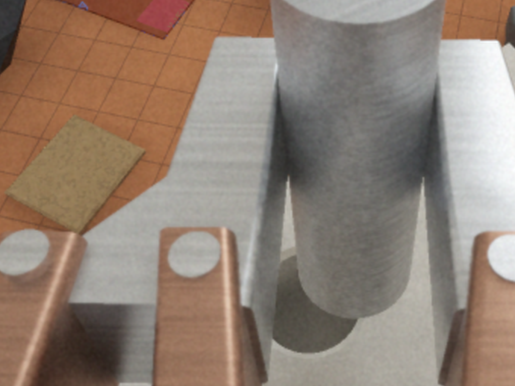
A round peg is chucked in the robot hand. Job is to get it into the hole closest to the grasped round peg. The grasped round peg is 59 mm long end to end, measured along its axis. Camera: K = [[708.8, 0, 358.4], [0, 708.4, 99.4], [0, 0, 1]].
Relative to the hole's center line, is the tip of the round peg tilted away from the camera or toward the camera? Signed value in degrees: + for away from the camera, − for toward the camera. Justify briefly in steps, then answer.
Tip at (354, 265)
50 mm back along its center line: (357, 29)
If it were straight, that would be at (358, 85)
The difference has a component of 58.6 px away from the camera
At about 7.67 px/mm, that's 58.6 / 7.67 = 7.6 mm
Its rear end leans asin(7.6 / 50) = 9° that way, so its tip points toward the camera
=> -9
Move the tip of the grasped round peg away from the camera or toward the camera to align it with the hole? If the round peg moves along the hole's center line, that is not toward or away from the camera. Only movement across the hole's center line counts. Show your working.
Tip at (354, 265), hole at (309, 298)
Gap along the axis ≈ 17.7 mm
Pushed straight in, it lands at (353, 301)
Its miss has a component of 5.6 px toward the camera
Scale that way ≈ 5.48 px/mm
Offset = 5.6 / 5.48 = 1.0 mm
=> Away
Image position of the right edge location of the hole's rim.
(361, 294)
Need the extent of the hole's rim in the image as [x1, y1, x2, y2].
[258, 249, 361, 351]
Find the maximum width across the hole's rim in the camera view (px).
104 px
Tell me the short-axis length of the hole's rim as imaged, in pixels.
100 px
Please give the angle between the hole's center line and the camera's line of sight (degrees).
18°
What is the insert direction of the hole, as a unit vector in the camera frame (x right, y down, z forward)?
[-0.01, 0.56, 0.83]
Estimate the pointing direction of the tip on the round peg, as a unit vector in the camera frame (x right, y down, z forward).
[-0.01, 0.68, 0.74]
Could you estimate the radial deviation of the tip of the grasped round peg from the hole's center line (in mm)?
7.9 mm
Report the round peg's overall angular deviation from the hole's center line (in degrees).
9°
